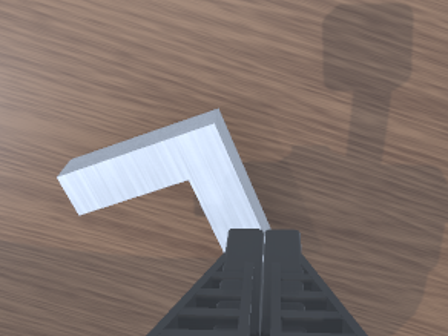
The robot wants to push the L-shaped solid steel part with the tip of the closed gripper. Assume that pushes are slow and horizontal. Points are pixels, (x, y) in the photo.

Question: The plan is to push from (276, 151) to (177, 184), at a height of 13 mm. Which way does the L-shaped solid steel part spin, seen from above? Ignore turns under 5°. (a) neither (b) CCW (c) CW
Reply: b

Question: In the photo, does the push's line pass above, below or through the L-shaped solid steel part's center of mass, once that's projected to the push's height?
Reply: Above it

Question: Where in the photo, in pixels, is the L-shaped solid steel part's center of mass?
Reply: (191, 190)

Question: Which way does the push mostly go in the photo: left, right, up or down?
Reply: left
